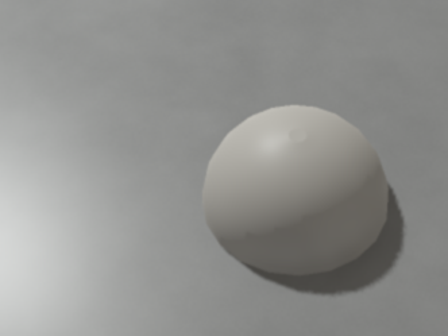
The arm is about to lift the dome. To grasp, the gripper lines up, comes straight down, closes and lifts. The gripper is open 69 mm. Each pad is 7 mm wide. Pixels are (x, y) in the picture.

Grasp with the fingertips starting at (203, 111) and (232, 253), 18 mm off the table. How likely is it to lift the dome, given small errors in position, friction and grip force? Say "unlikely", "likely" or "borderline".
unlikely
